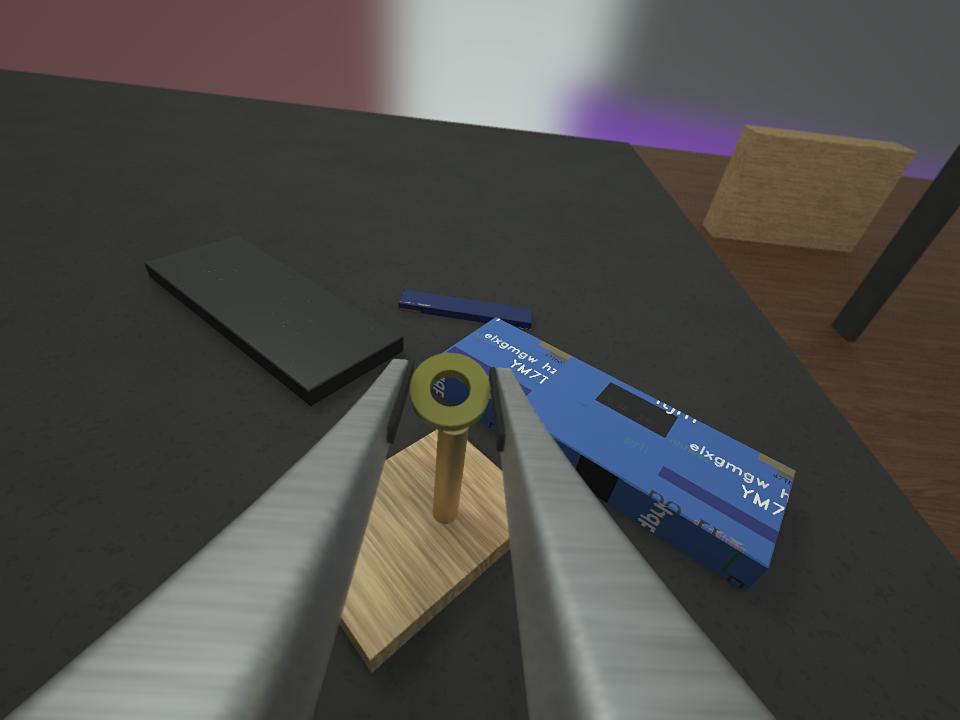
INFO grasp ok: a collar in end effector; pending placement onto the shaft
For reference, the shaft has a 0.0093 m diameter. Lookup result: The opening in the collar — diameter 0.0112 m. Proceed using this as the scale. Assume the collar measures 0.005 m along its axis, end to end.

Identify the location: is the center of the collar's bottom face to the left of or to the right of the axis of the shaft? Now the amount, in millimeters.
left, 2 mm

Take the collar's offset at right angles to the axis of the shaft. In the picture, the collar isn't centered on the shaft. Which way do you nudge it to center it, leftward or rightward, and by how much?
Rightward, 2 mm

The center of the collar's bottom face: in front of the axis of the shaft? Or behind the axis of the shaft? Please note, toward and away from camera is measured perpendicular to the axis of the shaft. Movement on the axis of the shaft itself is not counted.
in front

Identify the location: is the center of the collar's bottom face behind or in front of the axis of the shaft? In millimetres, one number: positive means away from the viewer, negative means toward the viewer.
-1

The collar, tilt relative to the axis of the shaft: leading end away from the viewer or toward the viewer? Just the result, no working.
away

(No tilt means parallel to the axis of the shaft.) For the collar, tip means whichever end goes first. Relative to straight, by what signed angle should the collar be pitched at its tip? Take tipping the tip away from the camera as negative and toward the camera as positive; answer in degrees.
+21.7°
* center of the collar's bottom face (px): (449, 394)
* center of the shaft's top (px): (453, 423)
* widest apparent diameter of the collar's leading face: 78 px
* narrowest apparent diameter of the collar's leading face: 71 px
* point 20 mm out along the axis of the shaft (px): (458, 373)
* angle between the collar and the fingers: 48.9°
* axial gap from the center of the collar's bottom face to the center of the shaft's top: 13 mm
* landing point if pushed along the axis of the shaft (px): (447, 425)
